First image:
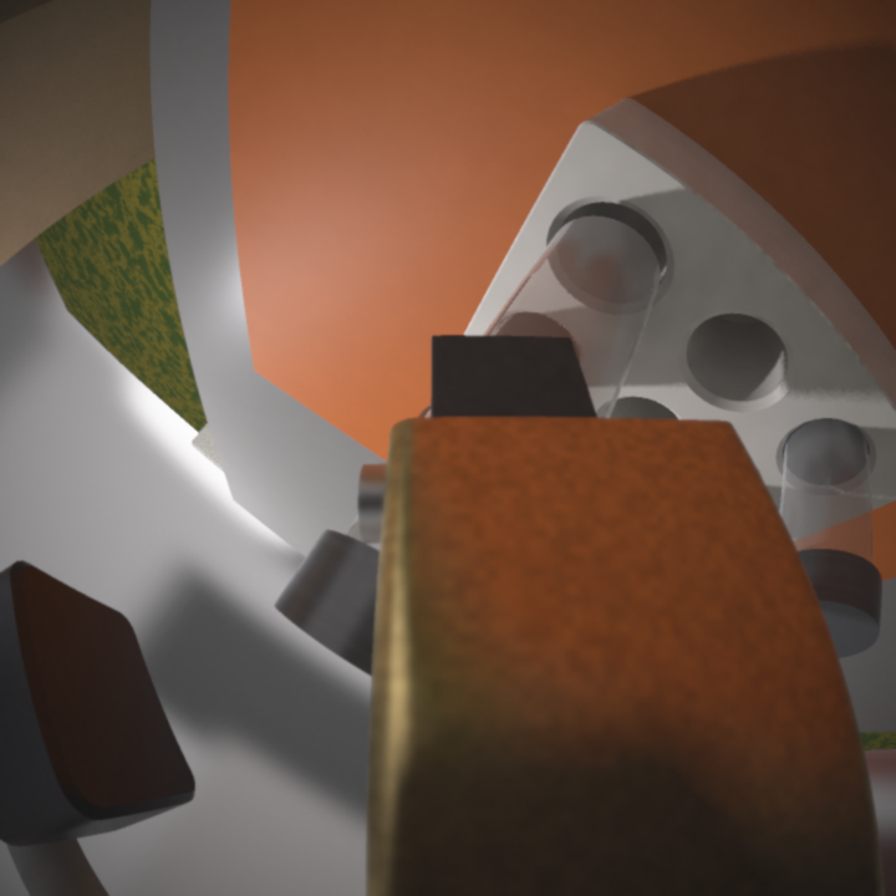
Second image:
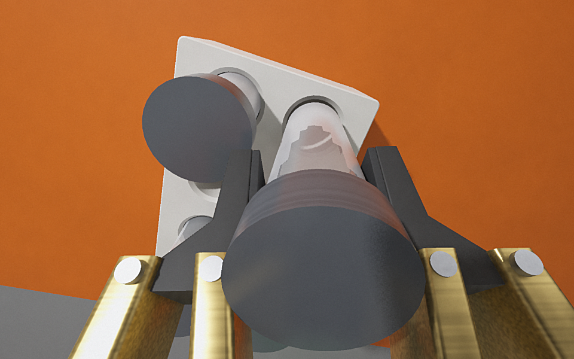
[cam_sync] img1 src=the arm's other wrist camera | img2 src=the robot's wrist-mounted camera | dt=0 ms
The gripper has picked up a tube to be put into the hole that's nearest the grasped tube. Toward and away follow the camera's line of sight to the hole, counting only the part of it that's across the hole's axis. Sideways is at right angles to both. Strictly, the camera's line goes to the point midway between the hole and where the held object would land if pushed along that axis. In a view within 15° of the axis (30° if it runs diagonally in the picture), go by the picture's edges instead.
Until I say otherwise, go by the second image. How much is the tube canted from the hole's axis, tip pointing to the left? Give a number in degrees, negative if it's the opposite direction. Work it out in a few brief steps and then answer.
Tip at (313, 130)
50 mm back along its center line: (315, 176)
If it were straight, that would be at (330, 176)
The difference has a component of 14.4 px to the left
At about 3.45 px/mm, that's 14.4 / 3.45 = 4.2 mm
Its tail end leans asin(4.2 / 50) = 5° that way, so its tip points to the right
=> -5
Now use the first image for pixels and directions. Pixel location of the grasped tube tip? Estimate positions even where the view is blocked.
(605, 265)
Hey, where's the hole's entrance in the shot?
(608, 258)
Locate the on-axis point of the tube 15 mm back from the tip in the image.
(585, 302)
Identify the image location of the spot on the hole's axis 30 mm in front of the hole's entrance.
(568, 328)
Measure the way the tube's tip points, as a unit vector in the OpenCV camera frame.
[0.49, -0.77, 0.40]
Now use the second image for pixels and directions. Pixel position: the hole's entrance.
(313, 128)
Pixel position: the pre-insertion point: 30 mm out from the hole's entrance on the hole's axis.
(321, 149)
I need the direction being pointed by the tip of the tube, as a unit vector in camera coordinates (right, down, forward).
[0.08, -0.44, 0.89]
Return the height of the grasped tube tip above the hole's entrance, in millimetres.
3.1 mm
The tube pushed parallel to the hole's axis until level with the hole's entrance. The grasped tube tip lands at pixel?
(313, 128)
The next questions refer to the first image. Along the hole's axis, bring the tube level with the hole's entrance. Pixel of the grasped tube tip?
(608, 259)
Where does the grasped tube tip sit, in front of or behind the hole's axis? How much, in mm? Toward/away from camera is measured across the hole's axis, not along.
Behind, 0.3 mm
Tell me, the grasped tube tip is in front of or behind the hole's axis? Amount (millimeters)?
Behind, 0.3 mm
